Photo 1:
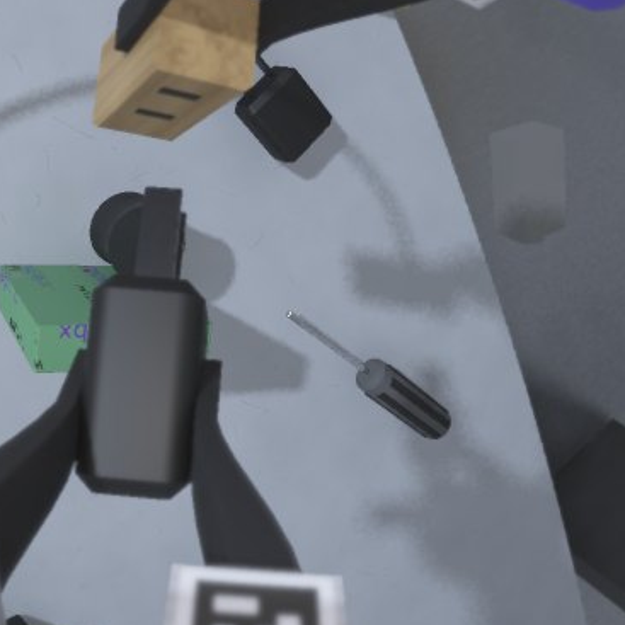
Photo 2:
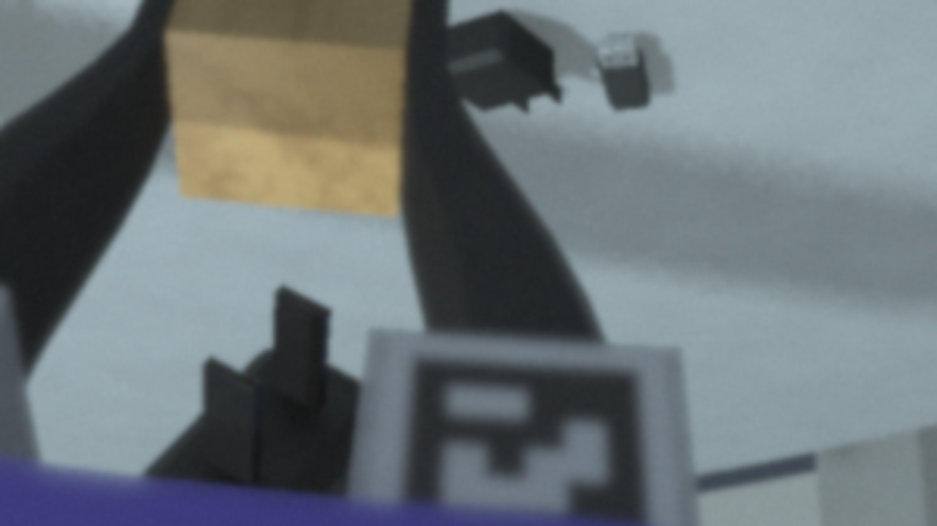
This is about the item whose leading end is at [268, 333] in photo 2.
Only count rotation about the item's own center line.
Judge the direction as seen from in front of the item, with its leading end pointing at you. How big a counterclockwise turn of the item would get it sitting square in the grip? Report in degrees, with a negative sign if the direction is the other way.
0
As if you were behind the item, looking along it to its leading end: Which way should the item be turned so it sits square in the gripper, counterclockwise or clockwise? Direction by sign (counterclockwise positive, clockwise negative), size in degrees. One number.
0
